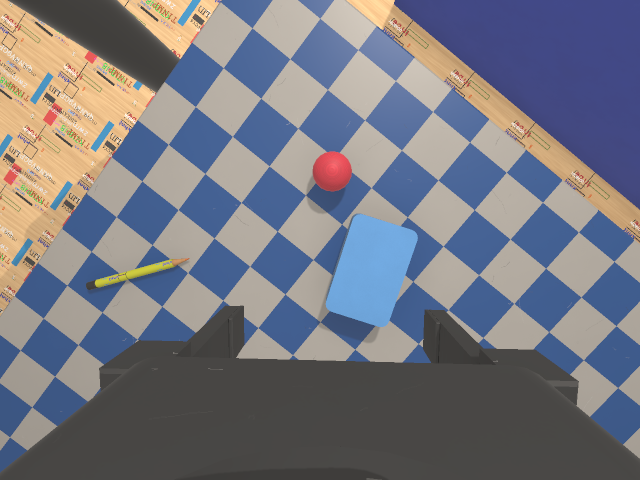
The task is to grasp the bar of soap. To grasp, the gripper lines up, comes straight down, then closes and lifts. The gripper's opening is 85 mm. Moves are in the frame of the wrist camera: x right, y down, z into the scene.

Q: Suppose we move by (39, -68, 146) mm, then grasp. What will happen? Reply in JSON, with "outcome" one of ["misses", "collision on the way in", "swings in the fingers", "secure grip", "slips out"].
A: {"outcome": "slips out"}
